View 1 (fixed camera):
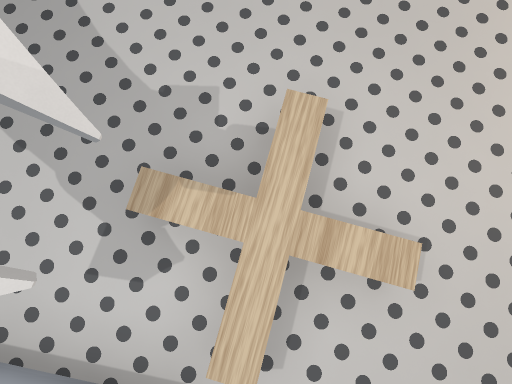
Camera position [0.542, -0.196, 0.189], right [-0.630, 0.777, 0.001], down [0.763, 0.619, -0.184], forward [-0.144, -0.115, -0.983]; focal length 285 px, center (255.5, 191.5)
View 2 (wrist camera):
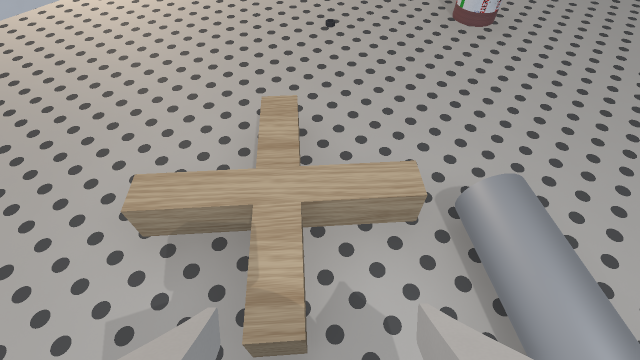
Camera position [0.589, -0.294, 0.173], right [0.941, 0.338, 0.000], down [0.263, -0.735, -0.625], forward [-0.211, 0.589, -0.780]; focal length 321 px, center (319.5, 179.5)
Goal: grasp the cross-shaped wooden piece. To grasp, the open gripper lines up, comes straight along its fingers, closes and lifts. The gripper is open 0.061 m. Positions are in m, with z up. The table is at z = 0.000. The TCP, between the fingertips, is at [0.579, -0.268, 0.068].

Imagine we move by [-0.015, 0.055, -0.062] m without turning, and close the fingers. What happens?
A finger hits the cross-shaped wooden piece on the way in.
